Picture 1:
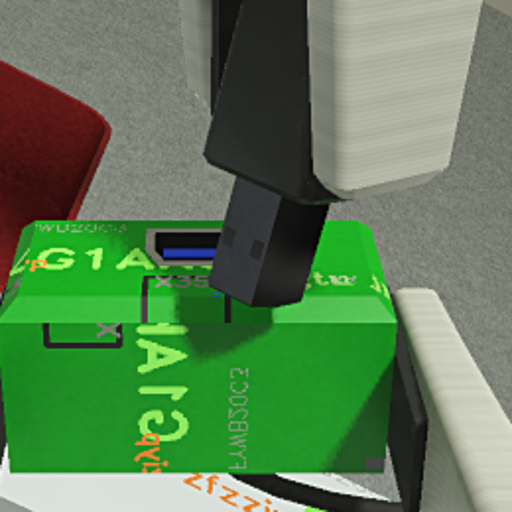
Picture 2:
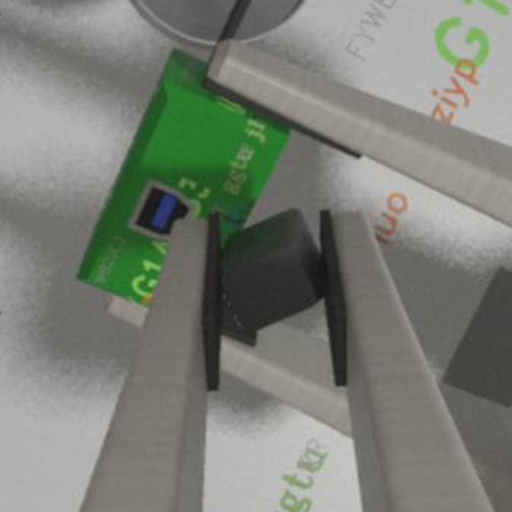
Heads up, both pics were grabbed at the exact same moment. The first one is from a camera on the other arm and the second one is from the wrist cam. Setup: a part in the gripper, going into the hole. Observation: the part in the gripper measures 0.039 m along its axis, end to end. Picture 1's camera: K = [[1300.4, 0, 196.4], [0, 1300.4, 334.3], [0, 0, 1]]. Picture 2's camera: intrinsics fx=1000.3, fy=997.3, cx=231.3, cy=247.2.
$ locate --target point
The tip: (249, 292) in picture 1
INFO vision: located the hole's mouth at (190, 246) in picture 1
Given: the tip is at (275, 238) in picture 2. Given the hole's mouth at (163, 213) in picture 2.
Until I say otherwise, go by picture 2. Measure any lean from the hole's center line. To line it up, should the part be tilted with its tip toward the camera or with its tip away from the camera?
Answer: Tilt it 16° with its tip toward the camera.
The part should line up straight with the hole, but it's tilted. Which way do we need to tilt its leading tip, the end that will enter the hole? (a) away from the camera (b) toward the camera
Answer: b
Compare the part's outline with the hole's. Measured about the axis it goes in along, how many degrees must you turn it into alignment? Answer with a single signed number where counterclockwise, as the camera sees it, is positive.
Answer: +40 degrees
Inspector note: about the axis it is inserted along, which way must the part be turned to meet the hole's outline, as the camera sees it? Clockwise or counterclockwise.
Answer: counterclockwise
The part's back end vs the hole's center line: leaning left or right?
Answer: Left
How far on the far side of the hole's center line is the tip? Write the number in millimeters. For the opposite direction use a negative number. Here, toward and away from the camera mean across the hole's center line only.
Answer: 0.3
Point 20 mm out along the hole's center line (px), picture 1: (190, 79)
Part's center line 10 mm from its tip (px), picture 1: (275, 199)
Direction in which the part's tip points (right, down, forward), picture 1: [-0.24, 0.91, 0.35]
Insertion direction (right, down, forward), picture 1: [0.00, 0.87, 0.49]
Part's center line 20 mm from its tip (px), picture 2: (272, 261)
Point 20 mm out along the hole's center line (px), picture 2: (151, 267)
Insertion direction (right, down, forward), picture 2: [0.04, -0.46, 0.89]
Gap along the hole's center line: 4.1 mm
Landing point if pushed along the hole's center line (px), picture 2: (275, 227)
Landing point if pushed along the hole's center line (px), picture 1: (248, 327)
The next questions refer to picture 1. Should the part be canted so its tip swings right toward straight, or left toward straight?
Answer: Right
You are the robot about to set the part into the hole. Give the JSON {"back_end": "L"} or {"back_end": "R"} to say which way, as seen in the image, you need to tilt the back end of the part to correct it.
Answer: {"back_end": "L"}
